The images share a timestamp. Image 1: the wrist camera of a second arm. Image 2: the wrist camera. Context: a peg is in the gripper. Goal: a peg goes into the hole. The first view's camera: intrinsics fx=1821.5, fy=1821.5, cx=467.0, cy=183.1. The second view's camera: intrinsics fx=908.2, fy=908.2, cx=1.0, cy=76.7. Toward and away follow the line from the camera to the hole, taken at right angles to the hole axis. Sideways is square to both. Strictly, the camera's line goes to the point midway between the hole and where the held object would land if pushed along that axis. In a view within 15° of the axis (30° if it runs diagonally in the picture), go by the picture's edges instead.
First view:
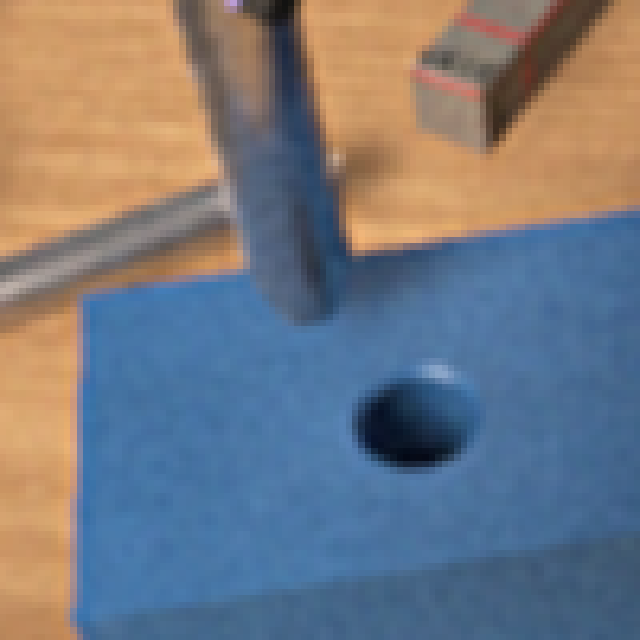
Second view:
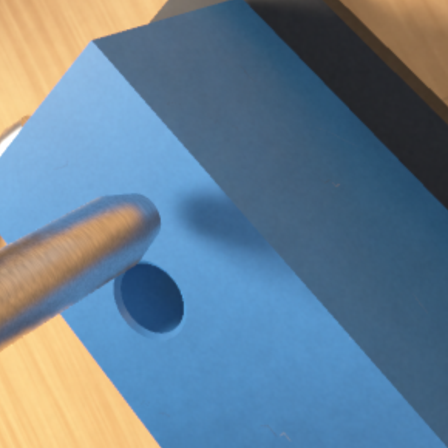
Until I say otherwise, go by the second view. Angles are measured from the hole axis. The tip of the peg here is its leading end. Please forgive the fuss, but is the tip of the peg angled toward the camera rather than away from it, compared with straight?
Yes
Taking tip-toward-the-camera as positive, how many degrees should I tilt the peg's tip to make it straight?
-3 degrees
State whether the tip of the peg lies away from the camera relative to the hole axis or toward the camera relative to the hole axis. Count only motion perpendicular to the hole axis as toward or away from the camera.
Toward
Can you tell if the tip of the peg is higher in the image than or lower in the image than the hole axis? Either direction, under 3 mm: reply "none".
Higher
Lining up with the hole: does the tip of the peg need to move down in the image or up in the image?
Down
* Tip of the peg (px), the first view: [309, 297]
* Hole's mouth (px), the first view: [418, 416]
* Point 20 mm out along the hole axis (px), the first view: [398, 306]
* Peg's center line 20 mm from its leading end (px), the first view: [281, 189]
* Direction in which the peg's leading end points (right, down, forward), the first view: [0.09, 0.66, 0.74]
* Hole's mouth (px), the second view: [148, 300]
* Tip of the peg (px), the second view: [139, 217]
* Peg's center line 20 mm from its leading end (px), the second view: [67, 259]
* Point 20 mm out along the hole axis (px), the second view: [86, 345]
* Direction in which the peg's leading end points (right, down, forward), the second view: [0.68, -0.22, 0.70]
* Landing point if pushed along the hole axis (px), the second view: [158, 206]
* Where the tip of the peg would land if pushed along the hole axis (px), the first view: [316, 331]
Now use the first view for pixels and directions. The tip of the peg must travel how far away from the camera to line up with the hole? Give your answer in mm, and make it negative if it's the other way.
-16
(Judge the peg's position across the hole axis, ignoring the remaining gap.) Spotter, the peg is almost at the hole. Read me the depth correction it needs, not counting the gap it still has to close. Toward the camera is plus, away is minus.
+16 mm
